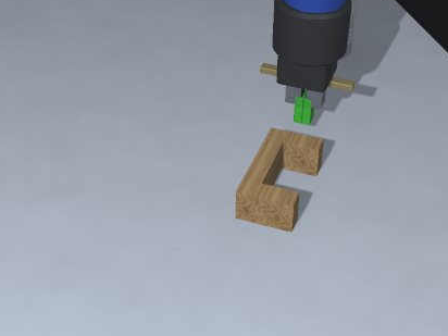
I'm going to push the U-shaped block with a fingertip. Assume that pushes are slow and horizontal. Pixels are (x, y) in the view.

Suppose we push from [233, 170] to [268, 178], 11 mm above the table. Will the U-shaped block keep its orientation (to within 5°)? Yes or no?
Yes
